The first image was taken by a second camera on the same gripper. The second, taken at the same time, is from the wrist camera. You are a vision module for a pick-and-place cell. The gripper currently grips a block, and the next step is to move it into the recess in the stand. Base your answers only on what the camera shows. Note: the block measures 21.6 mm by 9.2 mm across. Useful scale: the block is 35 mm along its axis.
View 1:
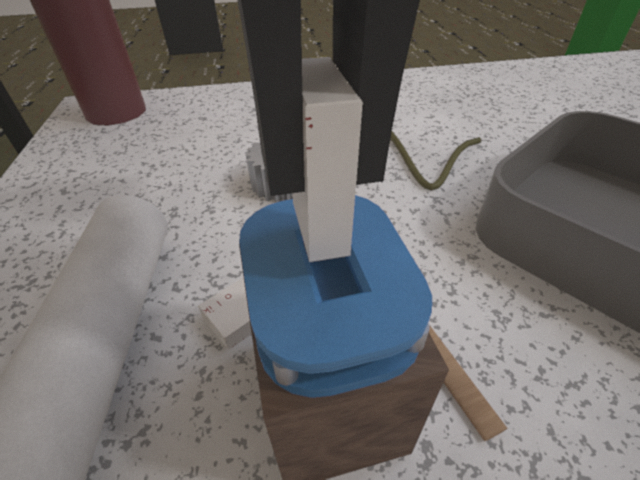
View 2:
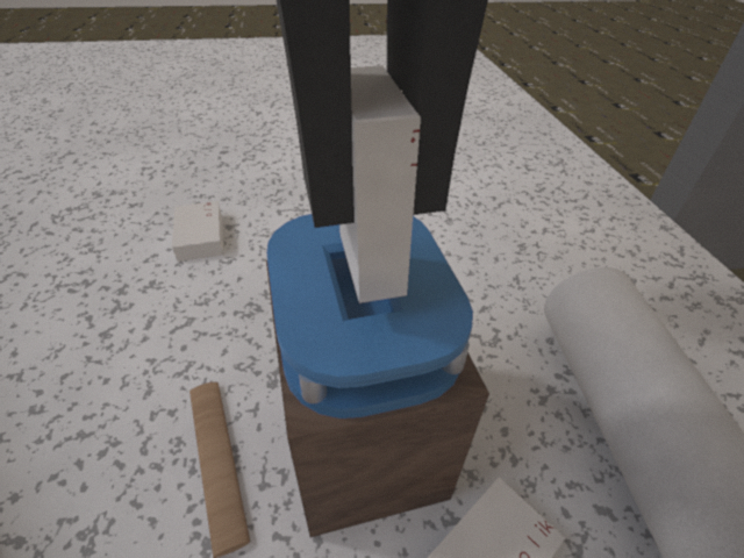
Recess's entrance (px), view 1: [329, 258]
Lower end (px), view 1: [319, 228]
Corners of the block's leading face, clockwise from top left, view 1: [293, 203], [327, 199], [350, 256], [309, 262]
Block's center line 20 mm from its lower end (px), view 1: [319, 154]
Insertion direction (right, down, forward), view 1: [0.02, 0.72, 0.69]
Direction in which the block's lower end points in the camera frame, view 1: [0.00, 0.73, 0.68]
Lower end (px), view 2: [371, 263]
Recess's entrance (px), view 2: [359, 275]
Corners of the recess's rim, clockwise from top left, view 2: [329, 248], [368, 242], [394, 306], [348, 314]
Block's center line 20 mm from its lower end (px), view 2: [370, 178]
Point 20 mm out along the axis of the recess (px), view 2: [359, 199]
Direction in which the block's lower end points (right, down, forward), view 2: [0.00, 0.73, 0.68]
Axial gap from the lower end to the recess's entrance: 7 mm
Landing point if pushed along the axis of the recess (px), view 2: [370, 287]
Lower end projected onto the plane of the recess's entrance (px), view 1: [320, 247]
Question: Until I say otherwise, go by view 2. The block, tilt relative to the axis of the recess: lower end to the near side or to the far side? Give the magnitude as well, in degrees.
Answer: 0°
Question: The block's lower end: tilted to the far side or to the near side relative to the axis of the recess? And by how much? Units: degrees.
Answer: 0°
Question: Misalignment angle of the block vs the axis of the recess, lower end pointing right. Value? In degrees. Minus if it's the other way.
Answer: 1
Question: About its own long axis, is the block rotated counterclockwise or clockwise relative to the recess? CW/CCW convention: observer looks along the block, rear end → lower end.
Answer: Clockwise
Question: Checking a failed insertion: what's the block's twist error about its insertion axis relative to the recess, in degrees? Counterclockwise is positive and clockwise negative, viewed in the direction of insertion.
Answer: -2°
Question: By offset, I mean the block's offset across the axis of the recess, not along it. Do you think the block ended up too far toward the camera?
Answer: Yes
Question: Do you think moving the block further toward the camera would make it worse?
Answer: Yes
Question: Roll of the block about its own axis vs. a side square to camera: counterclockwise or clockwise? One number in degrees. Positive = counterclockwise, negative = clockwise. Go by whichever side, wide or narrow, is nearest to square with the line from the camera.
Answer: 12
